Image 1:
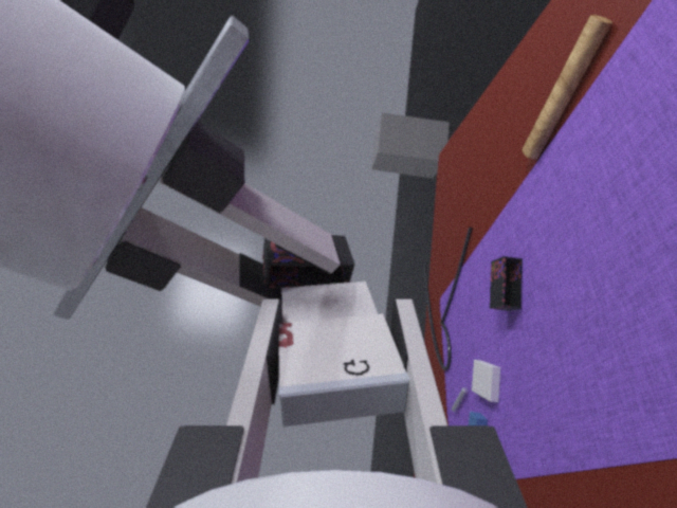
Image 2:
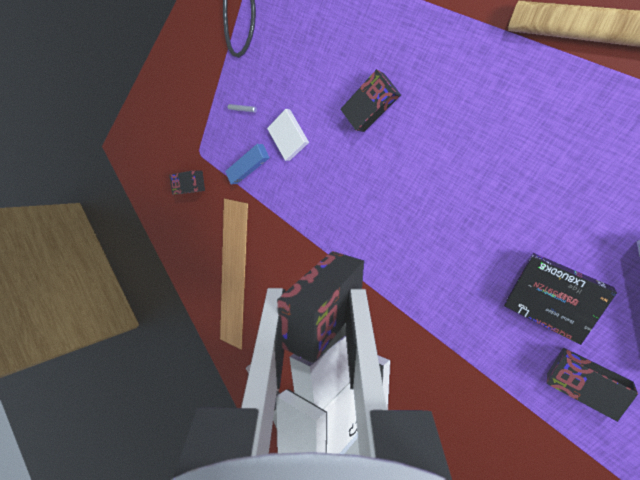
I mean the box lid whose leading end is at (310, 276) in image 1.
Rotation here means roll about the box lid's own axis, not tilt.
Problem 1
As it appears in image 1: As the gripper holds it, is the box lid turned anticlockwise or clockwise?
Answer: anticlockwise
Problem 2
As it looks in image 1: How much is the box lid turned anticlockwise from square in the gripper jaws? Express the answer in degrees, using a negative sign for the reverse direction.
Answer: 30
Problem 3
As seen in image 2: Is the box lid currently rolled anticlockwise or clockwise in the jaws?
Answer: clockwise
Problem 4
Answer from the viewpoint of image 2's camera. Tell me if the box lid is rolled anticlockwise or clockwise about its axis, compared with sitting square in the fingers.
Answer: clockwise
